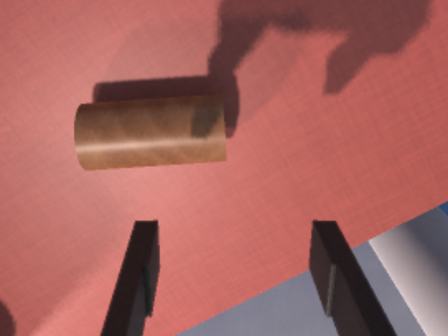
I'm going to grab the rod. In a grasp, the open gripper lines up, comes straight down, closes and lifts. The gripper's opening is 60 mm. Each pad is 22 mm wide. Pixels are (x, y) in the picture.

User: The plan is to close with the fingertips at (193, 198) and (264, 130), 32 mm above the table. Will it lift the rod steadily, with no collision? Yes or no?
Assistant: No
